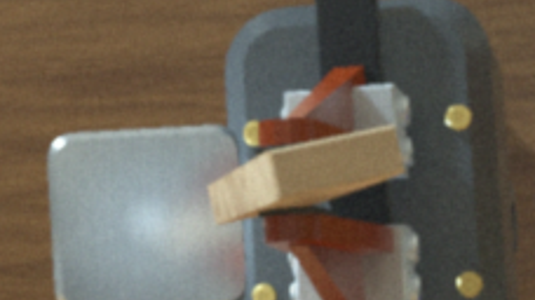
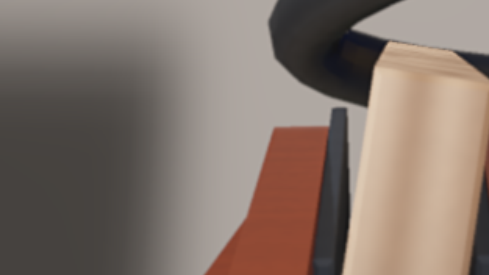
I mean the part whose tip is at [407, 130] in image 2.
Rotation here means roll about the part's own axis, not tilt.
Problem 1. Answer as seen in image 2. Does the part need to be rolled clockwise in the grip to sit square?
No
